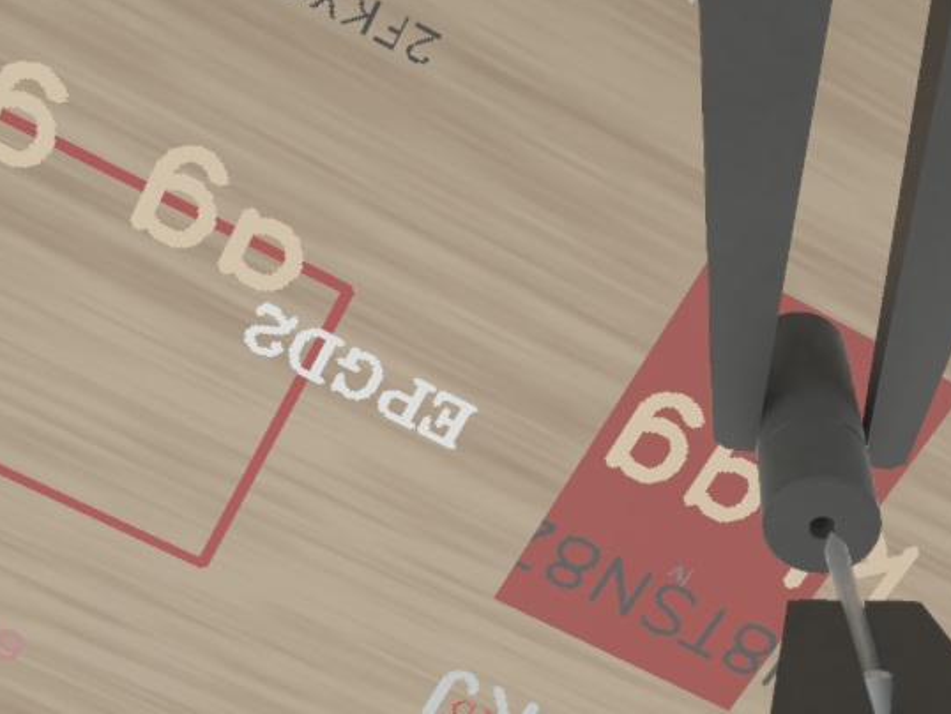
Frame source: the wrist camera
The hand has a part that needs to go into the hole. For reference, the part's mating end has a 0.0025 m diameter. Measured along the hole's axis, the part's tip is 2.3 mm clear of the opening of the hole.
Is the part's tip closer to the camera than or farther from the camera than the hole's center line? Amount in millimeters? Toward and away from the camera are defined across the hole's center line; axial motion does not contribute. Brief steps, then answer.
Tip at (831, 532), hole at (822, 527)
Gap along the axis ≈ 2.3 mm
Pushed straight in, it lands at (829, 520)
Its miss has a component of 6.4 px closer to the camera
Scale that way ≈ 7.22 px/mm
Offset = 6.4 / 7.22 = 0.9 mm
Answer: 0.9 mm closer
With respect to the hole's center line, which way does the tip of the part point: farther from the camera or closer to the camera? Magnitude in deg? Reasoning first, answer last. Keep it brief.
If it were straight, the part would be seen about 38° from end-on
It's seen about 29° from end-on
Its back end leans 38 - 29 = 9° closer to the camera, so its tip points farther from the camera
Answer: 9° farther
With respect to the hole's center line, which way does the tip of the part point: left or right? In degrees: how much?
3° left
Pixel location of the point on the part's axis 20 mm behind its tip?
(857, 630)
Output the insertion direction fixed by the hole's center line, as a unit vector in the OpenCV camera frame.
[0.04, -0.39, 0.92]
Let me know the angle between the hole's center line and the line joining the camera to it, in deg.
37
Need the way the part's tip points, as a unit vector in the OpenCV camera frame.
[0.01, -0.23, 0.97]
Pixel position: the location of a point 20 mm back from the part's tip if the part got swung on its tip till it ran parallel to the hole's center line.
(850, 658)
